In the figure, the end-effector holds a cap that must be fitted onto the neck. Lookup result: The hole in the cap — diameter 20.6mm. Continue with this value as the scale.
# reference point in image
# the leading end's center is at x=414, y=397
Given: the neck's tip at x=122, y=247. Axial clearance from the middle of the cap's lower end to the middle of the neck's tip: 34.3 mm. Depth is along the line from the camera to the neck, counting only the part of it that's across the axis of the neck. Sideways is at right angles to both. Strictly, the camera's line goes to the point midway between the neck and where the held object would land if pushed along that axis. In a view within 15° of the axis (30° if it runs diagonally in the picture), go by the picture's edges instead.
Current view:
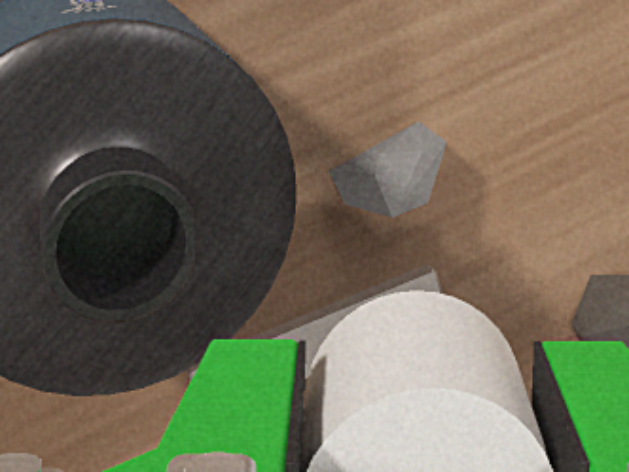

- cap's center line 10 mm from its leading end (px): x=418, y=437
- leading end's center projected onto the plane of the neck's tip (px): x=338, y=296
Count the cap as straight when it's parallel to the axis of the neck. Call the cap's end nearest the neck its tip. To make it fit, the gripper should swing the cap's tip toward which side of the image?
Left
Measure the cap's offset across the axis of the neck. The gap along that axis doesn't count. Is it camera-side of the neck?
No.
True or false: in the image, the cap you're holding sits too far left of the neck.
False
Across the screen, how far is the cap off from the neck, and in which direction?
21.3 mm to the right
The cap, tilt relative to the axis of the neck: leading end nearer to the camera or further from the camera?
further
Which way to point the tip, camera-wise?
Toward the camera.
